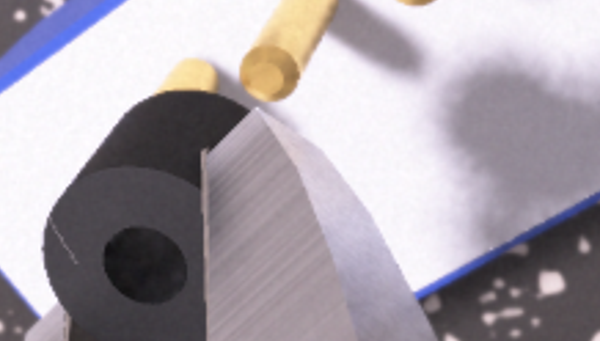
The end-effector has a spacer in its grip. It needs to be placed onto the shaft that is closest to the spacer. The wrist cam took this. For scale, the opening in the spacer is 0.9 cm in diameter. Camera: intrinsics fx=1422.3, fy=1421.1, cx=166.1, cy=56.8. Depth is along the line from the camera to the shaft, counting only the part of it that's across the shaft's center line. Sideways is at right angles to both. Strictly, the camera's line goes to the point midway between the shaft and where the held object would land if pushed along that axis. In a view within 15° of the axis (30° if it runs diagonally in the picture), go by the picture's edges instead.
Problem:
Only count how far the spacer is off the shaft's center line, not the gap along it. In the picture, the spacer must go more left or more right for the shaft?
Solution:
More right

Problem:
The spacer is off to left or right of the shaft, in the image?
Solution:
Left

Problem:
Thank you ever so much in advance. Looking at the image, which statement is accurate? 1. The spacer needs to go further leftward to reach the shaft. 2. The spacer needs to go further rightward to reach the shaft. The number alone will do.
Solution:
2

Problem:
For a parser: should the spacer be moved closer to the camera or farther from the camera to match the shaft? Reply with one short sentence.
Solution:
It should be moved farther from the camera.

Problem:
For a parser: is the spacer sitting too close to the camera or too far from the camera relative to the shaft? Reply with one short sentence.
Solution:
It is too close to the camera.

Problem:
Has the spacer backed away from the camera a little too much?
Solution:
No
